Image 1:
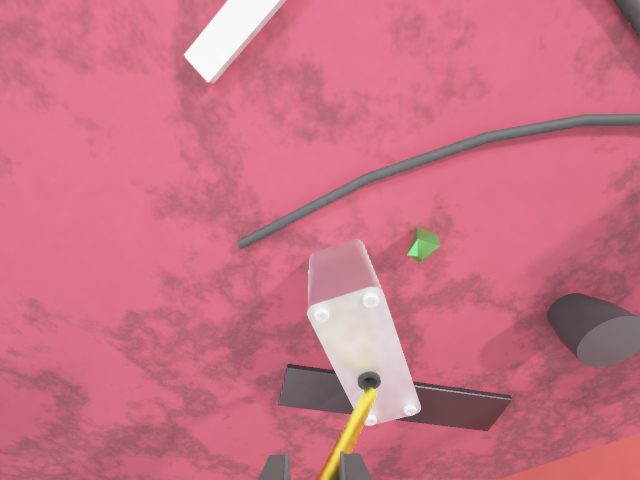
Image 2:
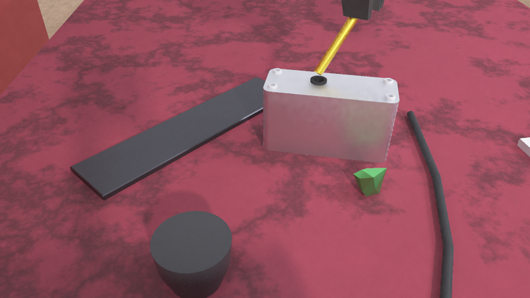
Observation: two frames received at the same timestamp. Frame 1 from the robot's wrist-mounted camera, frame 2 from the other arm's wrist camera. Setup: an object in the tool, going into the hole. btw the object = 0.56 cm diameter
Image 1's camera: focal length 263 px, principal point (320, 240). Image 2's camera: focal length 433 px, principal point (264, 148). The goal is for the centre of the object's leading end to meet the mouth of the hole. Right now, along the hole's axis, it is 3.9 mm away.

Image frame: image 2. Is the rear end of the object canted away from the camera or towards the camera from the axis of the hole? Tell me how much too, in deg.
Away, 20.7°
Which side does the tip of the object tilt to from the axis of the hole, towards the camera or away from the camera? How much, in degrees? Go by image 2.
Towards, 20.7°
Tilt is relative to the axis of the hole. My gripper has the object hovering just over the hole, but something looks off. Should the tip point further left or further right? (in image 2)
Further right.
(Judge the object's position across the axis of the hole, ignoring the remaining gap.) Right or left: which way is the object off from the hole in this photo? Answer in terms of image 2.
It's off to the left.
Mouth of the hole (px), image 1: (369, 382)
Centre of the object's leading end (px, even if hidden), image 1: (370, 392)
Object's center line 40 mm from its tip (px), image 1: (334, 466)
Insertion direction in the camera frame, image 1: [-0.02, -0.41, 0.91]
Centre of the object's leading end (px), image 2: (317, 73)
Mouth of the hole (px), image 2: (318, 79)
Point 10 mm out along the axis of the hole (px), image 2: (320, 64)
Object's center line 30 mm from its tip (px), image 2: (345, 30)
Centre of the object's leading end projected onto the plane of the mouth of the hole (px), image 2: (317, 78)
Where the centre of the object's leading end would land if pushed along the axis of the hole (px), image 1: (369, 384)
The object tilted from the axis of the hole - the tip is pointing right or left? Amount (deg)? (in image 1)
Right, 22.9°
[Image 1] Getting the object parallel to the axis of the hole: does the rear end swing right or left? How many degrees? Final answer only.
Right, 22.9°
